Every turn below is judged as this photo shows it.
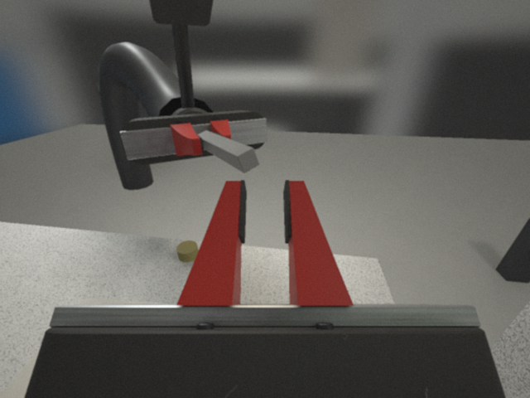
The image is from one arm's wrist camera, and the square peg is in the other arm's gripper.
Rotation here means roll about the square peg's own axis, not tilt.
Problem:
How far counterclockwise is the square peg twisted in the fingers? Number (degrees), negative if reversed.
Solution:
18
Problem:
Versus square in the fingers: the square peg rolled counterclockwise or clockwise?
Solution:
Counterclockwise
